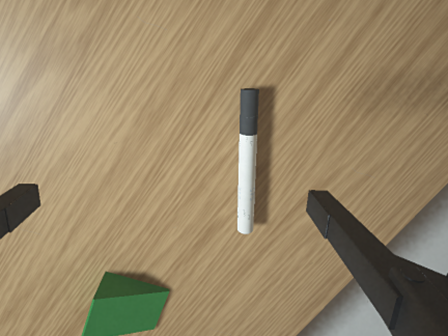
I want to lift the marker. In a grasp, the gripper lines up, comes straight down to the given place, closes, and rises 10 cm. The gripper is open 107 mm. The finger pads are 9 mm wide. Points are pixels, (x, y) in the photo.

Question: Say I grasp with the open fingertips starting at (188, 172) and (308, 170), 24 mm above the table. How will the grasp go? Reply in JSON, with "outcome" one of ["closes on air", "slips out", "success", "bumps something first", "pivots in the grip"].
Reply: {"outcome": "closes on air"}
